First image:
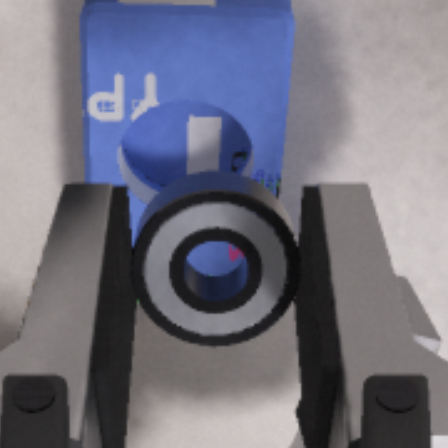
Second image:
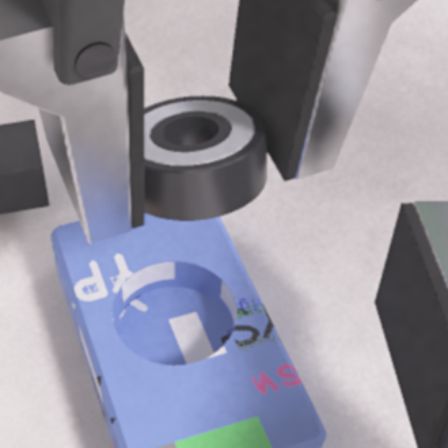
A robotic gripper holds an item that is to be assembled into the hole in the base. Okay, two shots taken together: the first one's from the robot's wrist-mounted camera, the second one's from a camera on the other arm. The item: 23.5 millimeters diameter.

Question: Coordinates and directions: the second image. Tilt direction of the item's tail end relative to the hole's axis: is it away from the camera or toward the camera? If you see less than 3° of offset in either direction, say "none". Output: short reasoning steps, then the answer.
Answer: If it were straight, the item would be seen about 43° from end-on
It's seen about 57° from end-on
Its tail end leans 57 - 43 = 14° away from the camera, so its leading end points toward the camera
Answer: Away
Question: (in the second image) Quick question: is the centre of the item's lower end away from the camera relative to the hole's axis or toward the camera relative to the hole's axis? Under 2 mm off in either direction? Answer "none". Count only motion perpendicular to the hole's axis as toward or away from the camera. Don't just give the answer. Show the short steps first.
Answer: The second image: leading end at (194, 178), hole at (174, 311)
The first image: leading end at (214, 247), hole at (185, 160)
Let g be the gap along the axis, d the offset away from the second image's camera, and s the offset to the right in the second image
s ≈ 3.0 mm
In the second image it looks 21.6 mm out along the axis: 0.55 g + 0.84 d - 0.01 s = 21.6
In the first image it looks 12.6 mm out along the axis: 0.52 g - 0.8 d + 0.29 s = 12.6
Solving: g = 31.0 mm, d = 5.5 mm
Answer: Away
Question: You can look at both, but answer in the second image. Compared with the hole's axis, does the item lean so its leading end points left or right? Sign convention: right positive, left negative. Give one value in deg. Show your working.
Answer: Leading end at (194, 178)
10 mm back along its center line: (189, 124)
If it were straight, that would be at (195, 133)
The difference has a component of 6.2 px left
At about 6.51 px/mm, that's 6.2 / 6.51 = 1.0 mm
Its tail end leans asin(1.0 / 10) = 6° that way, so its leading end points right
Answer: 6
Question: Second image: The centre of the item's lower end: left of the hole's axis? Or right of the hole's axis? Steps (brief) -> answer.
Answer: Leading end at (194, 178), hole at (174, 311)
Gap along the axis ≈ 31.0 mm
Pushed straight in, it lands at (190, 287)
Its miss has a component of 15.5 px right
Scale that way ≈ 5.22 px/mm
Offset = 15.5 / 5.22 = 3.0 mm
Answer: Right
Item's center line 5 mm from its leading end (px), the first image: (215, 260)
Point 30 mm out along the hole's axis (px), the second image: (175, 208)
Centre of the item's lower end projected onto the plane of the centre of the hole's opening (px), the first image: (214, 140)
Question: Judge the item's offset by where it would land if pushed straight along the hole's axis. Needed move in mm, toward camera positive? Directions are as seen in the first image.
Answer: -4.1 mm
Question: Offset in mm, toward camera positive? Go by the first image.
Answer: 4.1 mm
